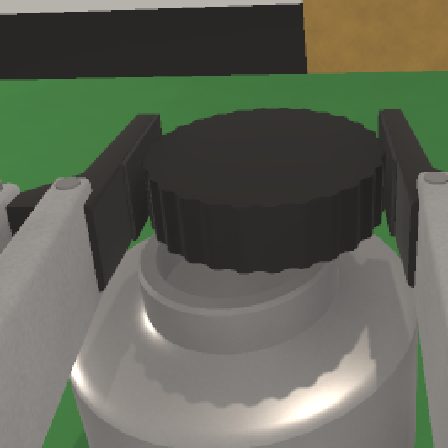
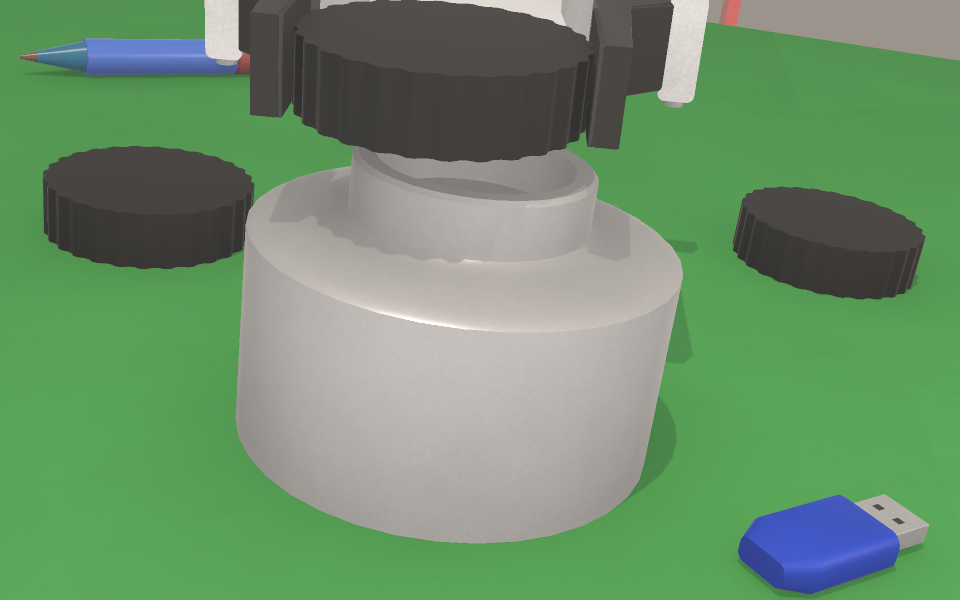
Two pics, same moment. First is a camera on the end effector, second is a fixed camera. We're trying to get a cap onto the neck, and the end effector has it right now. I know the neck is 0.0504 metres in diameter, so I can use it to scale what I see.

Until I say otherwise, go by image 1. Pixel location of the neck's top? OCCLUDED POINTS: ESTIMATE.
(238, 244)

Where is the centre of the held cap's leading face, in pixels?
(268, 204)

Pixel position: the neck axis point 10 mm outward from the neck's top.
(233, 210)

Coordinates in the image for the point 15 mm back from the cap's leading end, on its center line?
(265, 150)

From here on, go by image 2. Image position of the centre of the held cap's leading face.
(439, 112)

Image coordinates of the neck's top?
(476, 159)

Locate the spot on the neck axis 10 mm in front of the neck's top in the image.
(482, 111)

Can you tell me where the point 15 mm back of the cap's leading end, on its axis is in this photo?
(445, 37)

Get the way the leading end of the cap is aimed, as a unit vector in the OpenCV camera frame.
[-0.08, 0.90, 0.43]

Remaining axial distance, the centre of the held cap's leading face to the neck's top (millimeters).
9.4 mm

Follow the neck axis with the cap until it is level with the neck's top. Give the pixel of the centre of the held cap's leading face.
(434, 157)

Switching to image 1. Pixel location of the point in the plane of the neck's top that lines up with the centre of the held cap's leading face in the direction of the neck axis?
(271, 236)

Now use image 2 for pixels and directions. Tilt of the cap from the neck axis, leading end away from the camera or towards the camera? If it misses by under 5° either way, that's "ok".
ok

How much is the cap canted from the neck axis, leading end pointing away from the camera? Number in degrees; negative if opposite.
2

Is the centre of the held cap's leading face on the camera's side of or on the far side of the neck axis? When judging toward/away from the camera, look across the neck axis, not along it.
camera's side

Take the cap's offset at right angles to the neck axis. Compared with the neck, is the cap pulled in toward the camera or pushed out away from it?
Pulled in

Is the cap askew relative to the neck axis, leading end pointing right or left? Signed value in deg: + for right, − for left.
2

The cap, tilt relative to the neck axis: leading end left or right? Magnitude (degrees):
right, 2°

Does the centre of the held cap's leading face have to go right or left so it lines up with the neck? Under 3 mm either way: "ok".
right
